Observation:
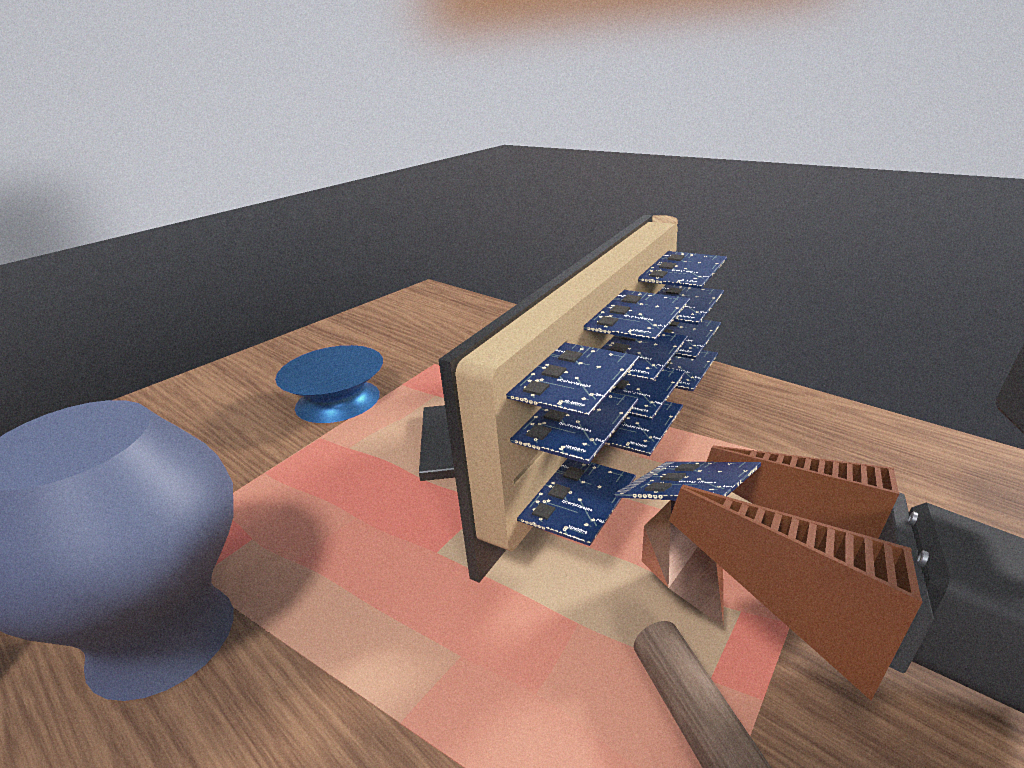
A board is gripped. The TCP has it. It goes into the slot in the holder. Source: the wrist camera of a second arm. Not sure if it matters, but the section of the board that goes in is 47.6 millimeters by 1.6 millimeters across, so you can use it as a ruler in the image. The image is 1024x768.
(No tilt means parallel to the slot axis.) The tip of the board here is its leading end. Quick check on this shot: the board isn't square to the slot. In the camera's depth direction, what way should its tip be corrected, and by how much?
Toward the camera, 11°
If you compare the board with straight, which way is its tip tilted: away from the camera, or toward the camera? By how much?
Away from the camera, 11 degrees
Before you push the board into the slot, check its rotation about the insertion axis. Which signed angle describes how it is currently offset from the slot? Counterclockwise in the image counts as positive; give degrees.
-18°
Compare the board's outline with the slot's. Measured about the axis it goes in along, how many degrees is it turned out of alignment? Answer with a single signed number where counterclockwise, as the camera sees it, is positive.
-18 degrees
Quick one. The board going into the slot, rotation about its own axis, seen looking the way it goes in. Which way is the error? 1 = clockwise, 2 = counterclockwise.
1
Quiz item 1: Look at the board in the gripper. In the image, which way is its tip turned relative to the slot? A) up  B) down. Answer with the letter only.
B
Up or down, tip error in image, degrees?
Down 13°
